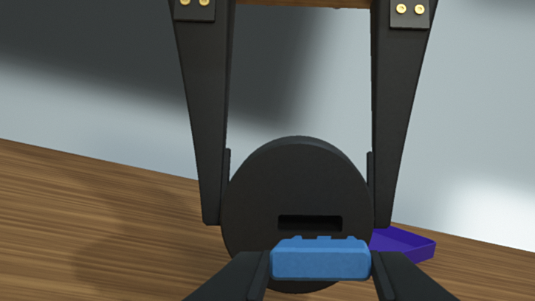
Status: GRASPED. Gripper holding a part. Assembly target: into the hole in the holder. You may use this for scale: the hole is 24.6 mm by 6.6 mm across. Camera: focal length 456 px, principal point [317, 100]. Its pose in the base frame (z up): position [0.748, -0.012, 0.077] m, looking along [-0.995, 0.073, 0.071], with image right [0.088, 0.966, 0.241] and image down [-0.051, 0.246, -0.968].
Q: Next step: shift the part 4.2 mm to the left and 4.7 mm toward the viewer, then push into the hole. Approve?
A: Not yet. Swing the part's back end 3° to the right and 12° away from the viewer, pivoting on its tip. Then make that move, and slide it straight in.

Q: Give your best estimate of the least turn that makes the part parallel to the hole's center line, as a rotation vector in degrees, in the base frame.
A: [1, 9, 8]

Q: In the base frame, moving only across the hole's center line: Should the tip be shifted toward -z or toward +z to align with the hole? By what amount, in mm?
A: +z, 2.8 mm

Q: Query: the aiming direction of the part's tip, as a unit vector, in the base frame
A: [-0.98, 0.16, -0.08]

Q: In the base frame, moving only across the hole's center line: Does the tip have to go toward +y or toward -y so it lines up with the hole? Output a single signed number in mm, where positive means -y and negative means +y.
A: 5.6

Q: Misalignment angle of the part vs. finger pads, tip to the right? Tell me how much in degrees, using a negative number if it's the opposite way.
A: 2

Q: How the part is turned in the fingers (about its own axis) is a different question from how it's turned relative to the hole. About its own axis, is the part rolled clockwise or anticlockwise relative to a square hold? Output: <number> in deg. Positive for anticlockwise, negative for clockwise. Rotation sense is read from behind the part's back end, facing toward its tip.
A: 0

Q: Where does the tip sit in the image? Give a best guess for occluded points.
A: [324, 243]

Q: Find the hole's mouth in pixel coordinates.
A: [310, 223]

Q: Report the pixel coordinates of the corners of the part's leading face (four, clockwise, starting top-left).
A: [294, 235], [354, 236], [354, 252], [294, 251]

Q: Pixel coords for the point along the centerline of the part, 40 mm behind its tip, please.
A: [320, 264]

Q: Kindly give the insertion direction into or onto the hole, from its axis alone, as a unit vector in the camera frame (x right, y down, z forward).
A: [-0.04, -0.02, 1.00]

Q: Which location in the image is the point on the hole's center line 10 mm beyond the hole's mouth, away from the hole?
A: [311, 231]

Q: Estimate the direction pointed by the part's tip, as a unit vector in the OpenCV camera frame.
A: [0.05, 0.17, 0.98]

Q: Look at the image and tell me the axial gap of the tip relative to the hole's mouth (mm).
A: 10.8 mm

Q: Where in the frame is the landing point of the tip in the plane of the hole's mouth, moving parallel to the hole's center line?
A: [322, 234]
